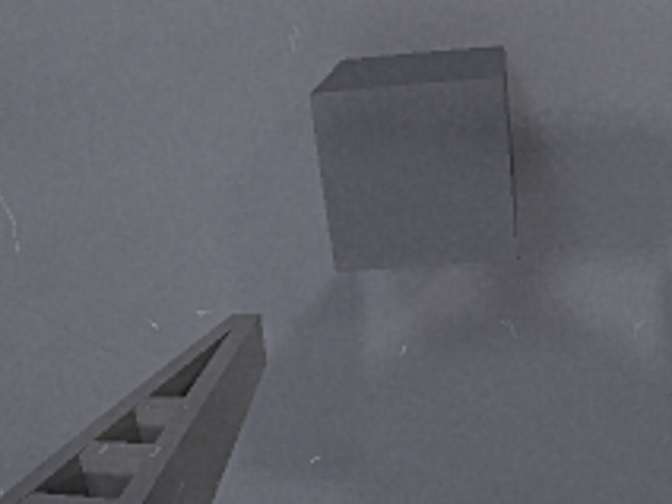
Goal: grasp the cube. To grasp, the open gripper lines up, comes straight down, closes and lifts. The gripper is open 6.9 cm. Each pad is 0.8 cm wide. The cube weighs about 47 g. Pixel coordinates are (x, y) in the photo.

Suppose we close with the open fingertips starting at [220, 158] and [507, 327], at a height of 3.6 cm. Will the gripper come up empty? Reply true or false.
true
